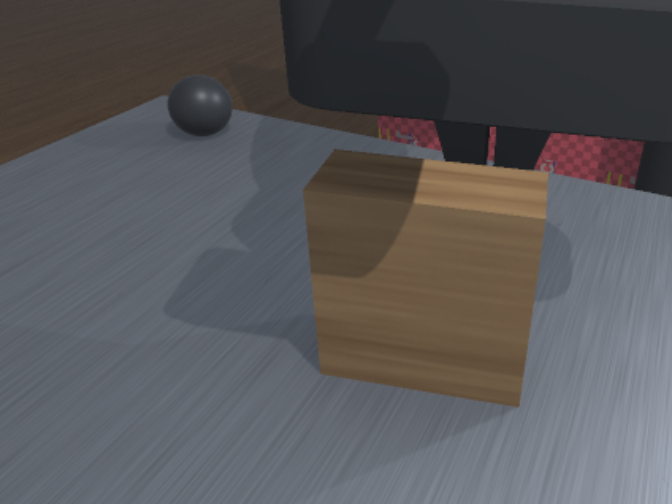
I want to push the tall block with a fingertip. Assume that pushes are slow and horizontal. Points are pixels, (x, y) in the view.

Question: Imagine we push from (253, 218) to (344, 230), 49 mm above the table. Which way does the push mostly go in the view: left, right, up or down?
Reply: right

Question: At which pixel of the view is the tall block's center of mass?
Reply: (427, 279)

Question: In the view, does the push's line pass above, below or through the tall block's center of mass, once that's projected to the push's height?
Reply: Through it

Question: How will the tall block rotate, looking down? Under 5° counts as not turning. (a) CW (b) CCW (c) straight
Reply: c
